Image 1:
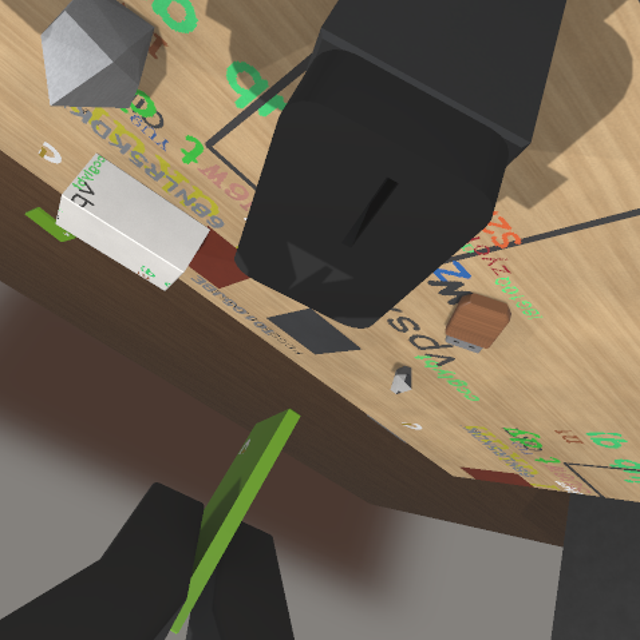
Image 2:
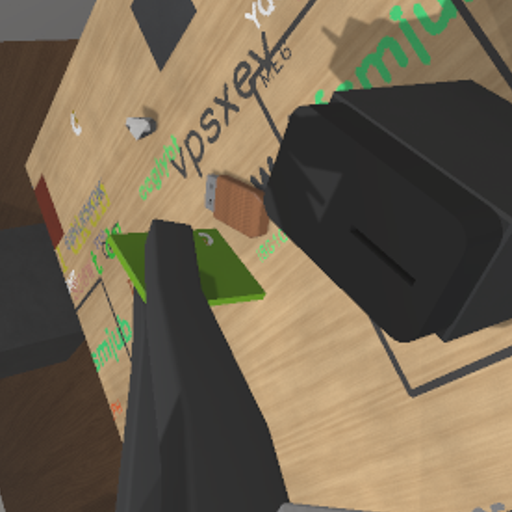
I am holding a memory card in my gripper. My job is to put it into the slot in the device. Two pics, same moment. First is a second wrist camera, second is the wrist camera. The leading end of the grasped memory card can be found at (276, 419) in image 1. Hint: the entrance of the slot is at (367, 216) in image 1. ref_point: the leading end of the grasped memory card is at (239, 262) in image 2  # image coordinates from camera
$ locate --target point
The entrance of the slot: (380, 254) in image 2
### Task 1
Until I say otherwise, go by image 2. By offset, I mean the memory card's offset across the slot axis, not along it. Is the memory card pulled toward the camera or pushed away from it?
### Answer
pushed
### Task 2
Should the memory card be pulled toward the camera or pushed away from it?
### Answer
pulled
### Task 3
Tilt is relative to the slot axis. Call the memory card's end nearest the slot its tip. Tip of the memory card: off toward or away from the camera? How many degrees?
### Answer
Away, 4°
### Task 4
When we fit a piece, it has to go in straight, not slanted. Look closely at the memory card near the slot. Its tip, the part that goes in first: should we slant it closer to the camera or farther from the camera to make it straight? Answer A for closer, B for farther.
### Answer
A
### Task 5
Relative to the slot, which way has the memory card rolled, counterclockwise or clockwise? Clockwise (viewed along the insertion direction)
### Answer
clockwise
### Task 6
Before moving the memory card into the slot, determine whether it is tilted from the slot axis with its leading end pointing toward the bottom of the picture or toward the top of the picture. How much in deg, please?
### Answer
down, 6°
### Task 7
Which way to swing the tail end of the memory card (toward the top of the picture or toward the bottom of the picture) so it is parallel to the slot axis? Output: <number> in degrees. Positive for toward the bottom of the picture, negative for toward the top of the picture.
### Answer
6
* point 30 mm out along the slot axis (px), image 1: (310, 348)
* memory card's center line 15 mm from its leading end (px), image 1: (228, 500)
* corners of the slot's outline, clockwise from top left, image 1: (386, 176), (399, 183), (351, 248), (341, 242)
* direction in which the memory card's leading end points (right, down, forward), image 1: [0.48, -0.76, 0.44]
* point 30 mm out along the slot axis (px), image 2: (296, 275)
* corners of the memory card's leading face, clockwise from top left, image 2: (216, 228), (267, 293), (263, 299), (213, 234)
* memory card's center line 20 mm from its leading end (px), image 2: (172, 268)
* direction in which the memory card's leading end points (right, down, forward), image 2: [0.84, -0.03, 0.53]
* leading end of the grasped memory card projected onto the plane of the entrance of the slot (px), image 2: (356, 235)
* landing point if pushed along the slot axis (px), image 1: (353, 240)
